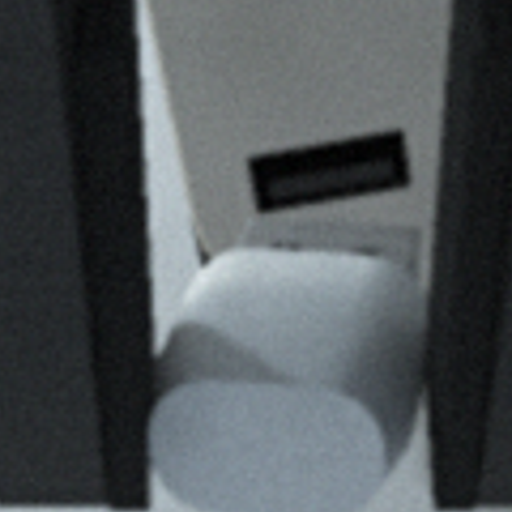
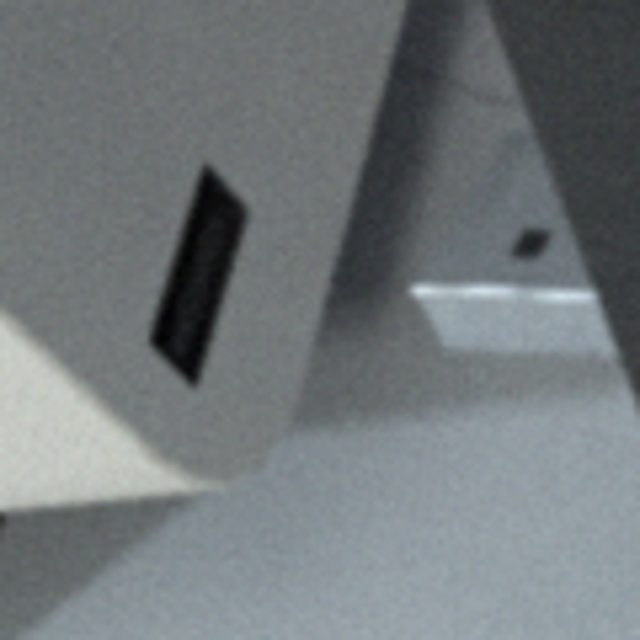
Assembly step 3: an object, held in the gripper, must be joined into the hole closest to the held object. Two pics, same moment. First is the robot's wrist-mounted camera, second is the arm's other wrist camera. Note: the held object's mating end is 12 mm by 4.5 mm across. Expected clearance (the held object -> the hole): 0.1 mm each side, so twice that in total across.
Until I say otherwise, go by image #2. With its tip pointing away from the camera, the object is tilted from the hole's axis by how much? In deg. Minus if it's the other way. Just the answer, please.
+6
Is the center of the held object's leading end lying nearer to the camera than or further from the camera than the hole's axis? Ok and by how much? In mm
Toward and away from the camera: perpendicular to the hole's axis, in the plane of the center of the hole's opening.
nearer, 0.1 mm
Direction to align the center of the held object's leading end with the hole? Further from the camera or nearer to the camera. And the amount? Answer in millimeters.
further, 0.1 mm
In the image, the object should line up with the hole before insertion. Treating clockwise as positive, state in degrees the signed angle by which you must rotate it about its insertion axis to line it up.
-11°
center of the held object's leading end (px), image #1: [334, 251]
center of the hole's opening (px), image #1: [329, 172]
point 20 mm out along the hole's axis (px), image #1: [337, 266]
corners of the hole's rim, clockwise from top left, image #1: [245, 156], [403, 127], [413, 187], [256, 215]
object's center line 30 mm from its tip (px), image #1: [266, 451]
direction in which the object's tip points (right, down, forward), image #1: [0.16, -0.54, 0.83]
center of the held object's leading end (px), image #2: [476, 238]
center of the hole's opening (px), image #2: [200, 274]
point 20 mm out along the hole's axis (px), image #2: [524, 231]
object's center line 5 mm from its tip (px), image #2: [557, 240]
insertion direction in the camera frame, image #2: [-0.93, 0.08, 0.36]
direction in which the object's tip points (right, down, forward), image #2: [-0.90, -0.07, 0.44]
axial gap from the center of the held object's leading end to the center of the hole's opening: 17.2 mm
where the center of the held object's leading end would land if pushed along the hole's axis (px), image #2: [199, 275]
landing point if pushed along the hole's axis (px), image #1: [328, 171]
